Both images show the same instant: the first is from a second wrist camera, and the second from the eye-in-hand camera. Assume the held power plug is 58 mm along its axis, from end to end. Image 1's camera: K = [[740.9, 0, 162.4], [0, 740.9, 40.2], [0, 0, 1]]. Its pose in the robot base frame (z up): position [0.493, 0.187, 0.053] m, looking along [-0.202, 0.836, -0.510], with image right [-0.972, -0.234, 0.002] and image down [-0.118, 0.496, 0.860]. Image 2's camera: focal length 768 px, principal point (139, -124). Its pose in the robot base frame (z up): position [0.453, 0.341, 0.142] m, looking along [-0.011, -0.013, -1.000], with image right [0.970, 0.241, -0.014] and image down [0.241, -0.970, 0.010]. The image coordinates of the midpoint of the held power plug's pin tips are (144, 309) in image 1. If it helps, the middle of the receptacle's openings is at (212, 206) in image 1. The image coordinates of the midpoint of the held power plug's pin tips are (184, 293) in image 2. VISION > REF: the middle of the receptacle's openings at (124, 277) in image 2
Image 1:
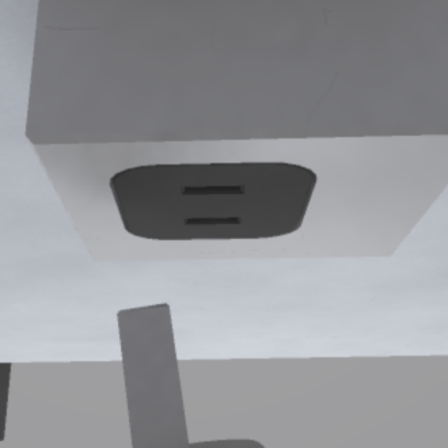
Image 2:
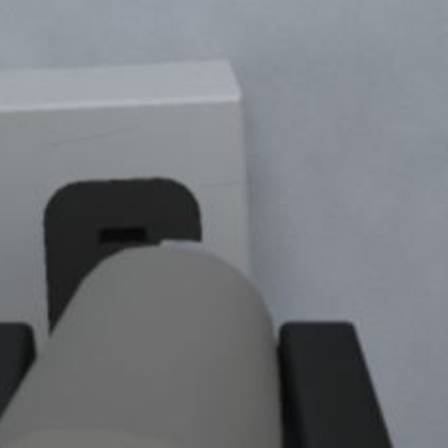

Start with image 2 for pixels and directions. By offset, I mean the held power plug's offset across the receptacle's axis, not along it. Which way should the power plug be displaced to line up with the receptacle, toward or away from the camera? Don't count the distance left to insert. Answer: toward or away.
away

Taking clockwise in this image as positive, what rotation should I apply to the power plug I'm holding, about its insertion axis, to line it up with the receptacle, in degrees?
-2°

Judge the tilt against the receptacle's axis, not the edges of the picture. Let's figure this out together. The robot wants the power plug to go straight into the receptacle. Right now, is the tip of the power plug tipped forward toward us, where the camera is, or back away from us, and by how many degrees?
Back away from us, 8 degrees.

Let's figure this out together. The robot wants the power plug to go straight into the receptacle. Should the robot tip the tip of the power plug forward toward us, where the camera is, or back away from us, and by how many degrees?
Forward toward us, 8 degrees.

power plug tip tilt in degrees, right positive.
8

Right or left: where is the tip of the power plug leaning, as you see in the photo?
right

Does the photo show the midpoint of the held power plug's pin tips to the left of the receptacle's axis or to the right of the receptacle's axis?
right

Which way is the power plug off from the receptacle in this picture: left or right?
right

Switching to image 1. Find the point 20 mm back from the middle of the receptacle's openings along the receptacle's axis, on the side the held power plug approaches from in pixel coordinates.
(218, 372)

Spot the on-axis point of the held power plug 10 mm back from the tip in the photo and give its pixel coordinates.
(155, 394)

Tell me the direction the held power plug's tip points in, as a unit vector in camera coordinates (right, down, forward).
[-0.15, -0.91, 0.38]

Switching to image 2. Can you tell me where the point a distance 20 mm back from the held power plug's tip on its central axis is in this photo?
(167, 361)

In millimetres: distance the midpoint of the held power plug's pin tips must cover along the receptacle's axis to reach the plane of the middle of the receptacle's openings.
12.0 mm

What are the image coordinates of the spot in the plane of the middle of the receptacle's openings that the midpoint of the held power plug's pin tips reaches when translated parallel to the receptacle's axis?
(181, 250)

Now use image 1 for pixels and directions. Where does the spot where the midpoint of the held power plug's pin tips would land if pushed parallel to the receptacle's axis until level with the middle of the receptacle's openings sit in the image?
(145, 216)
